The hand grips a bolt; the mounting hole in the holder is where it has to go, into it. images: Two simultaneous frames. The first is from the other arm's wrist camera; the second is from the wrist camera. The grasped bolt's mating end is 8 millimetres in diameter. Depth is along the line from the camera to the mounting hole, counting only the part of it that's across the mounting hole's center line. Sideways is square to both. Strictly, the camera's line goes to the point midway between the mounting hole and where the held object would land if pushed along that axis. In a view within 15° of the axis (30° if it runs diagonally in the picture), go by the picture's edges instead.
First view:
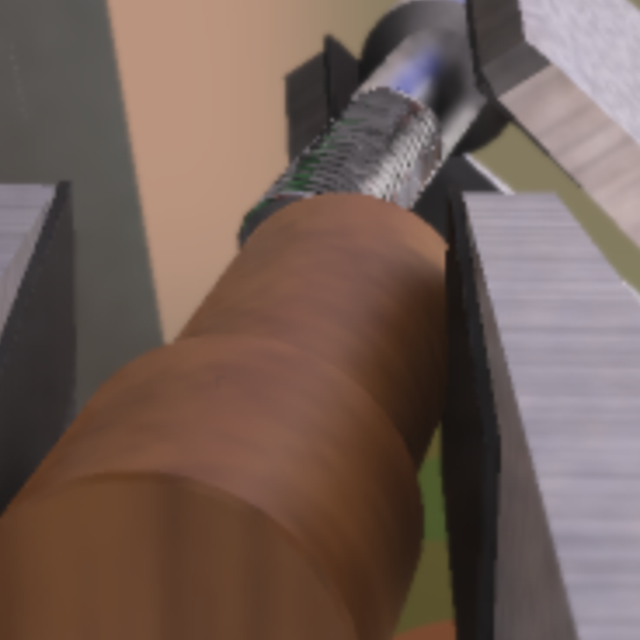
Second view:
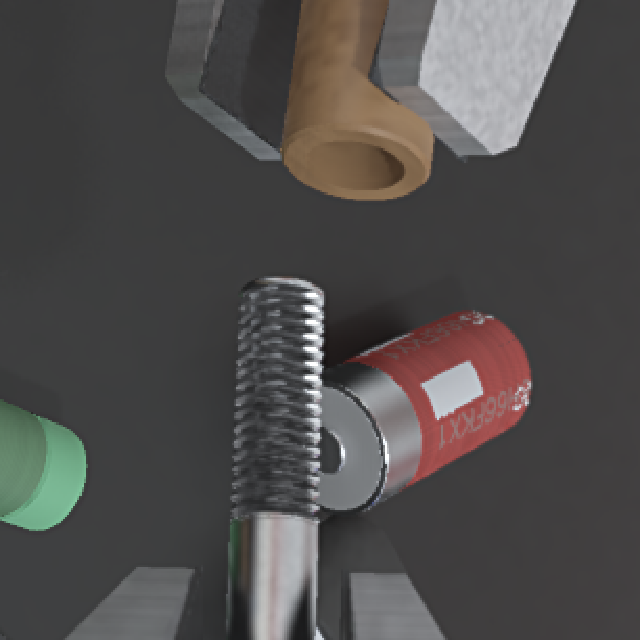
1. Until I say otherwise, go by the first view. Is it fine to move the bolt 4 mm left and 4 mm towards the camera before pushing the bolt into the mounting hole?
No. That move goes the wrong way. Swing the bolt's rear end 3° left and 5° away from the camera, pivoting on its leading end. Shift the bolt 4 mm right and 4 mm towards the camera. Then slide it straight in.
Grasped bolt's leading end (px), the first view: x=296, y=255
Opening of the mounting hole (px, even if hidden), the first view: x=350, y=308
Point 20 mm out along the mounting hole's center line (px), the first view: x=407, y=203
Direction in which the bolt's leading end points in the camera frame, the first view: [-0.27, 0.34, -0.90]
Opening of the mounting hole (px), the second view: x=354, y=166
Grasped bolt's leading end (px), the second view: x=282, y=292
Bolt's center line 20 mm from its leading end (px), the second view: x=275, y=505
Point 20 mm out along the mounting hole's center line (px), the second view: x=327, y=374
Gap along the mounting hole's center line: 12 mm
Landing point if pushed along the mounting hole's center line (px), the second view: x=299, y=171
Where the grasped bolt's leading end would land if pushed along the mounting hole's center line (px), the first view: x=253, y=321
